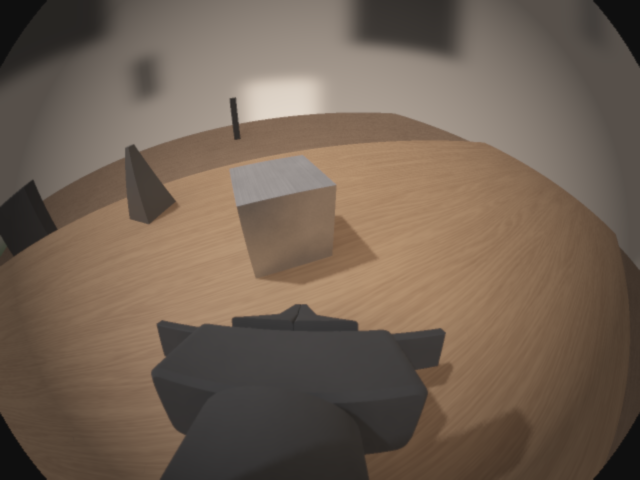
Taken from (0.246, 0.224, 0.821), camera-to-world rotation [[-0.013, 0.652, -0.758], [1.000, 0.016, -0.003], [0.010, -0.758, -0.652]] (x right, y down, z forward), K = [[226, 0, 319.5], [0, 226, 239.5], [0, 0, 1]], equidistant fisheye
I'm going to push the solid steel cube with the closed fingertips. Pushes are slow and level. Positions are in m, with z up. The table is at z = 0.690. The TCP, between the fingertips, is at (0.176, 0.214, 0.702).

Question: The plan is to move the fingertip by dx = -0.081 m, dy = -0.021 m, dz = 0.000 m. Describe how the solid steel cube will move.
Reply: It slides along with almost no turn.

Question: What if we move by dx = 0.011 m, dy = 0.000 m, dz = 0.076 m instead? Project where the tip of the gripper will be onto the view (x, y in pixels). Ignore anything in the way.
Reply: (287, 223)
